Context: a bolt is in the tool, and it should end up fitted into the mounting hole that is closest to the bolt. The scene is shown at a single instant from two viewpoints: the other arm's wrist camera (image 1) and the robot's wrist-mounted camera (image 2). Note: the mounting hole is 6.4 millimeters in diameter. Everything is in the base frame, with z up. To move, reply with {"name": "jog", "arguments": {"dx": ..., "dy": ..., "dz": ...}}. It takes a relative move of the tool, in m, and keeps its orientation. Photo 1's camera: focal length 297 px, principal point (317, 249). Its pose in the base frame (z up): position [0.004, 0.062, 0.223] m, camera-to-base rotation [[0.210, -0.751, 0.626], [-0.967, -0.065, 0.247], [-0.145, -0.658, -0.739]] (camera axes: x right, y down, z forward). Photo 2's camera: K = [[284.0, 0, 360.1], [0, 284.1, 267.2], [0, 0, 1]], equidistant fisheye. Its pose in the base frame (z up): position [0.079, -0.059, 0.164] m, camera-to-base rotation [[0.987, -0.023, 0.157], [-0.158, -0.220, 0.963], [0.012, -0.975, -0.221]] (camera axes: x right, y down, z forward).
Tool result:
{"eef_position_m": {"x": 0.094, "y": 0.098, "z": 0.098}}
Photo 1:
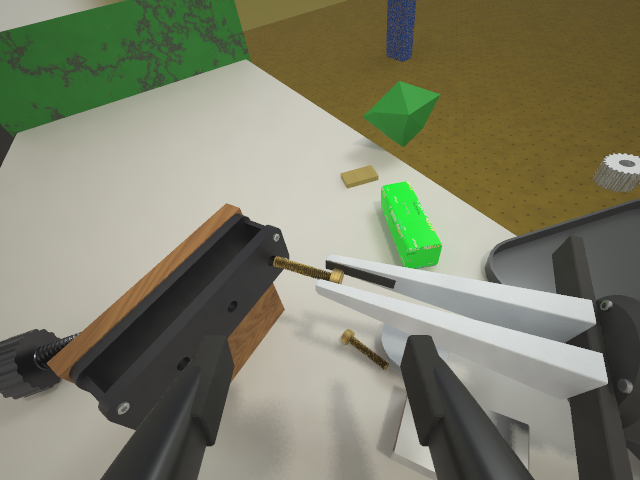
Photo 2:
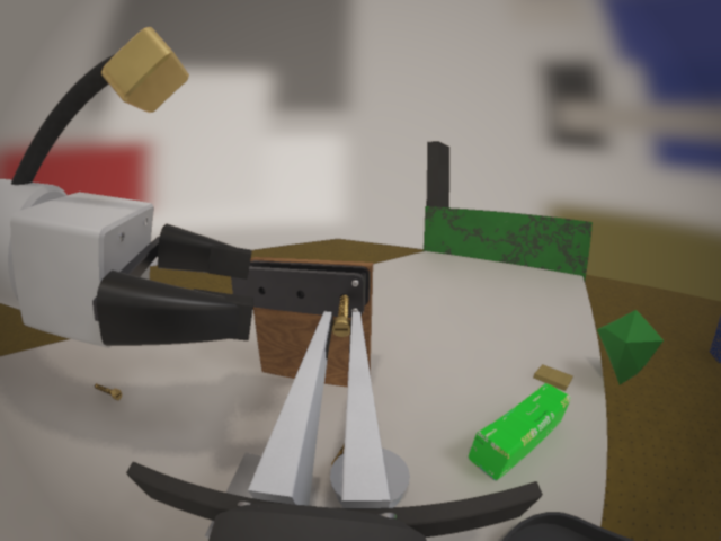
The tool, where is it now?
{"x": 0.094, "y": 0.098, "z": 0.098}
